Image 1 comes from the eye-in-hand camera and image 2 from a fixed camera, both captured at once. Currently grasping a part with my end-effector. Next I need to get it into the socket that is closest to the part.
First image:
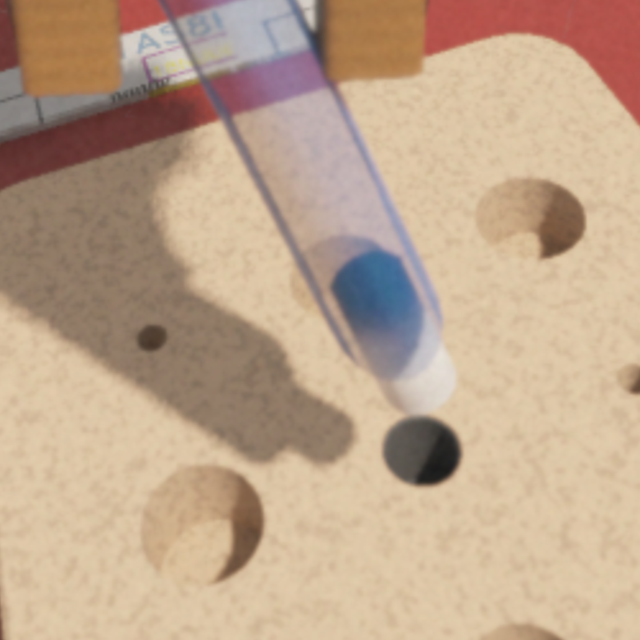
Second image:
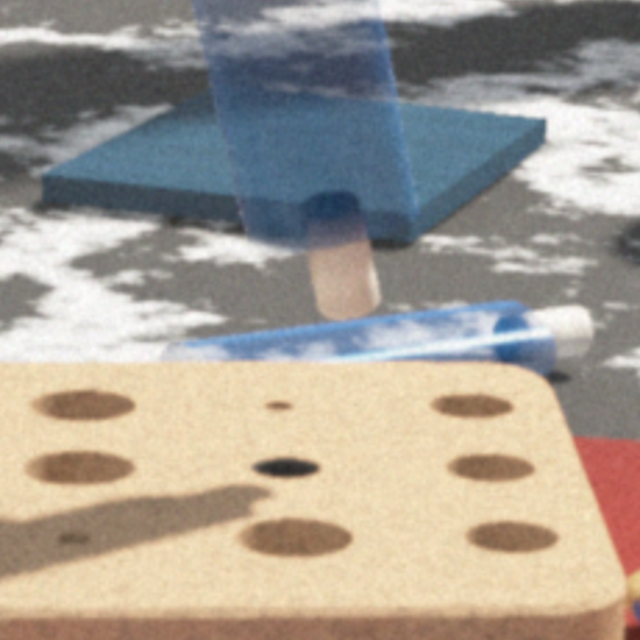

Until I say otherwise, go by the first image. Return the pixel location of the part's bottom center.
[420, 385]

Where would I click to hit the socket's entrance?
[421, 450]

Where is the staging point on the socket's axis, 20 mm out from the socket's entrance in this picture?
[401, 325]

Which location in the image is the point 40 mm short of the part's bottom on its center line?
[249, 42]

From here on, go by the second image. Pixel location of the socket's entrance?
[286, 467]

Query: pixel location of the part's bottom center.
[349, 305]

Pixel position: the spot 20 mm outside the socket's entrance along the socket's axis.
[288, 305]

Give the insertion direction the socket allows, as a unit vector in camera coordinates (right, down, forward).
[-0.03, 0.95, 0.32]

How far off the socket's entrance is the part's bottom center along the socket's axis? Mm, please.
20.4 mm

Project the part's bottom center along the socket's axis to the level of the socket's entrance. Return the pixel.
[346, 470]

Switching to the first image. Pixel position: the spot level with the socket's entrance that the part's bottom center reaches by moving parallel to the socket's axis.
[440, 514]

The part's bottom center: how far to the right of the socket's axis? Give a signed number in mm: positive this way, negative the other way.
0.9

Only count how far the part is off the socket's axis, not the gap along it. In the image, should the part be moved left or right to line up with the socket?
Left

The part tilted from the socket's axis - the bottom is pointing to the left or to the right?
Right

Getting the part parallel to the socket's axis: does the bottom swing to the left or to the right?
Left

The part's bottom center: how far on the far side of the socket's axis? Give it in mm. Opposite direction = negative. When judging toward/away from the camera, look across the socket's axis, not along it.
-7.2

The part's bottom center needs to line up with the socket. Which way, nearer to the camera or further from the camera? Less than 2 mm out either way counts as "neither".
Further

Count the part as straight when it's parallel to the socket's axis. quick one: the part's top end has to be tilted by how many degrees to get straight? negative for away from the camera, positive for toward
+9°

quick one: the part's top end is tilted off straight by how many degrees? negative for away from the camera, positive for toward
-9°
